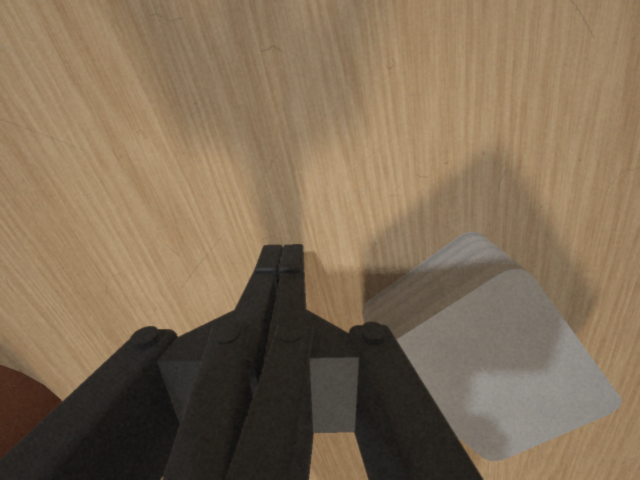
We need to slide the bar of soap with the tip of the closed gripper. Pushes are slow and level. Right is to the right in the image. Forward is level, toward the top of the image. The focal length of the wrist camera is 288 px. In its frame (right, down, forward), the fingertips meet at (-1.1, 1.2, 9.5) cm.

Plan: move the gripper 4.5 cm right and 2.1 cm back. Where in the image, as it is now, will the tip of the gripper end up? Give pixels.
(412, 325)

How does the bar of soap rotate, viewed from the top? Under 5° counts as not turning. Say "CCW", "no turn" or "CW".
no turn

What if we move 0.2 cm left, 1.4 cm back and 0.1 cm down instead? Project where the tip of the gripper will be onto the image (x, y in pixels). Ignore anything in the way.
(281, 310)
